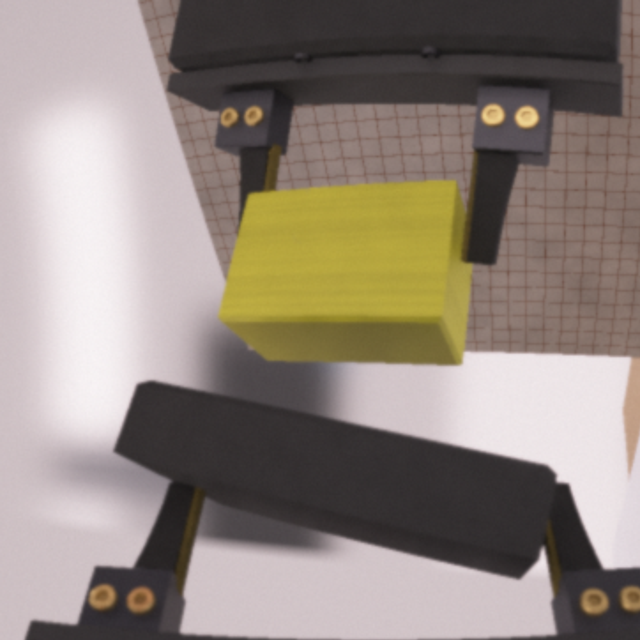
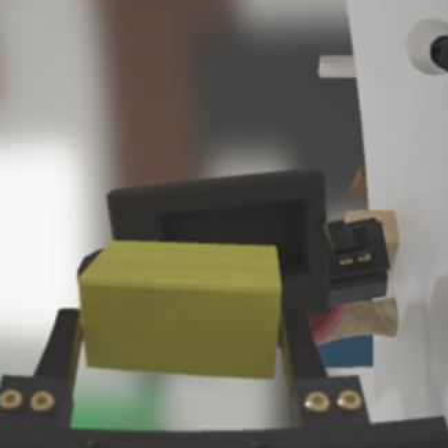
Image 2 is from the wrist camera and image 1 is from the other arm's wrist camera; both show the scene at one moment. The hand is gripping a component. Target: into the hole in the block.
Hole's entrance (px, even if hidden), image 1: (385, 465)
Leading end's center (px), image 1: (341, 343)
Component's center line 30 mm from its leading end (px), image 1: (359, 235)
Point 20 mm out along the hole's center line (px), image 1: (407, 384)
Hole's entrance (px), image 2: (236, 246)
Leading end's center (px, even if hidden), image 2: (192, 282)
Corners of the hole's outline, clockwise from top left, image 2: (158, 216), (306, 200), (310, 274), (168, 290)
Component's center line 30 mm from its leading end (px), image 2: (180, 321)
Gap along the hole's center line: 25.6 mm
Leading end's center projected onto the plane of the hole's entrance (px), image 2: (192, 259)
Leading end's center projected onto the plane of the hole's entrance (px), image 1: (311, 445)
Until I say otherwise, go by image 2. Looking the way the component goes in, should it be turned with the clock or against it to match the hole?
Against it
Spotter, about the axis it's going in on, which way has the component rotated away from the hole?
Clockwise
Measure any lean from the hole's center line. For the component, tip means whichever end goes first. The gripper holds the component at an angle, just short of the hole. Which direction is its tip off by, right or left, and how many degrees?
Right, 6.9 degrees
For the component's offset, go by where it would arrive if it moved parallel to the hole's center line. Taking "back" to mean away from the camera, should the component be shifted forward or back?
forward
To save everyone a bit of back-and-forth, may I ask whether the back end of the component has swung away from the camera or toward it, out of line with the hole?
Away
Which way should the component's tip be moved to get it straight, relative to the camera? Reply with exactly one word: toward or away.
away
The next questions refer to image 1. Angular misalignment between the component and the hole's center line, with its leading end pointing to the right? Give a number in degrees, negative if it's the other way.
7.1
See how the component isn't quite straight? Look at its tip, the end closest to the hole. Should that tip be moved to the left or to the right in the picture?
Left
